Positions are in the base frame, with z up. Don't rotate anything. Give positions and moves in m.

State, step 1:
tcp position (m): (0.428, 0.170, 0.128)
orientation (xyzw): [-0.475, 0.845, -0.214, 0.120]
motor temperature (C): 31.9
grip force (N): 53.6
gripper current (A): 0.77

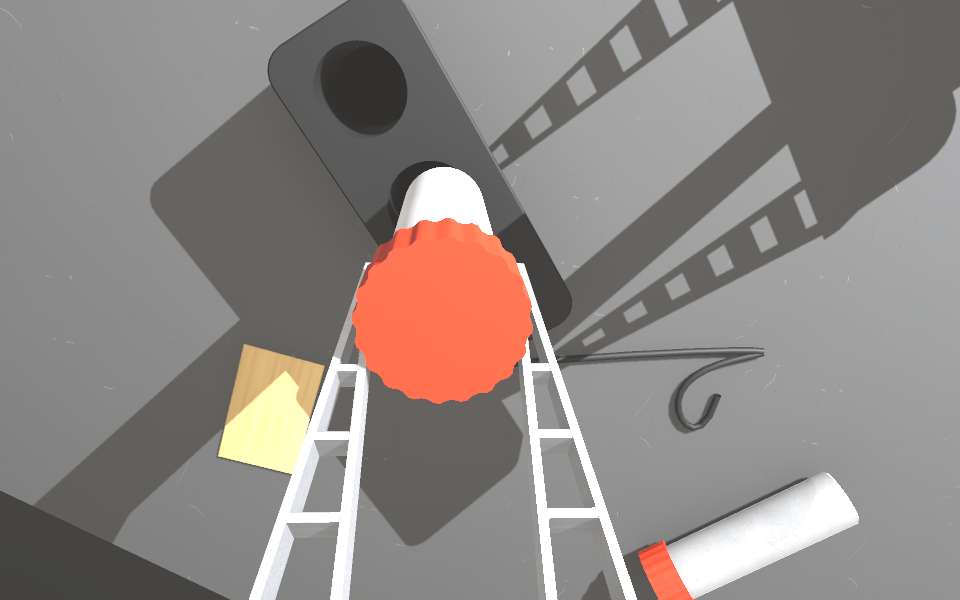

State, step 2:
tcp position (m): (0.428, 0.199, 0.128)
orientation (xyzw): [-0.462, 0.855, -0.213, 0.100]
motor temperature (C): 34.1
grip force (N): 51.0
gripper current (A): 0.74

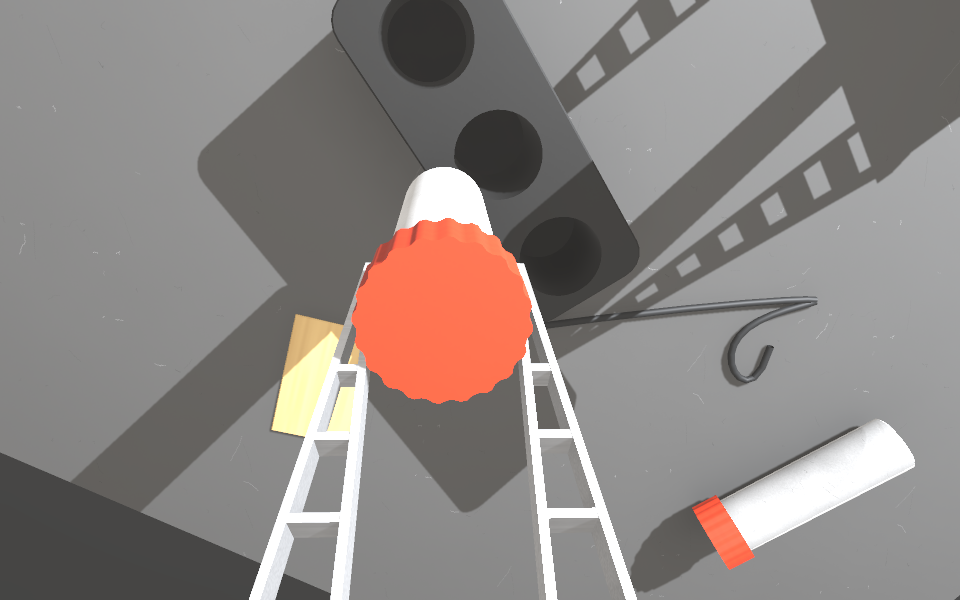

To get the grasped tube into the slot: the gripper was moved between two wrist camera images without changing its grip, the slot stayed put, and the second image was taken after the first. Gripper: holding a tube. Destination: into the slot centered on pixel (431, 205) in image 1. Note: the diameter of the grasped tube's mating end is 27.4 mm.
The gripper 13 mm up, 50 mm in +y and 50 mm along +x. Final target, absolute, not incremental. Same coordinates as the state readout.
(0.478, 0.249, 0.141)
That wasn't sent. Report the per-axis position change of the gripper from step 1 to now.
(0.000, 0.029, 0.000)
